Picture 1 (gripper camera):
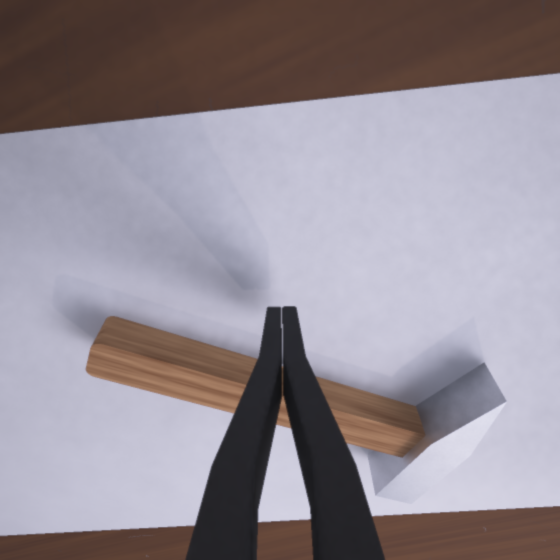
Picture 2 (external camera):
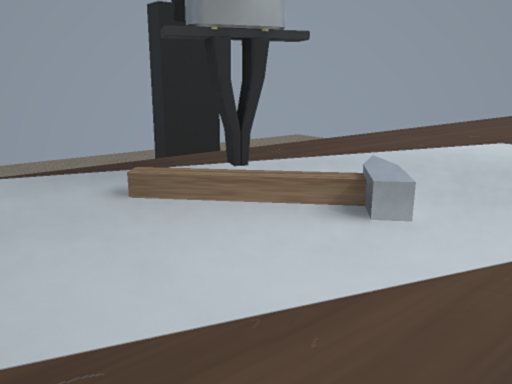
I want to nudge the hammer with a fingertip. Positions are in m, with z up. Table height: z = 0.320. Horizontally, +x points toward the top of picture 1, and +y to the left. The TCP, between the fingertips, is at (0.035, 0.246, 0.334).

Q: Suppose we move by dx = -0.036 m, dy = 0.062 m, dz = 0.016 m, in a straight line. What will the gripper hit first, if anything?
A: Nothing
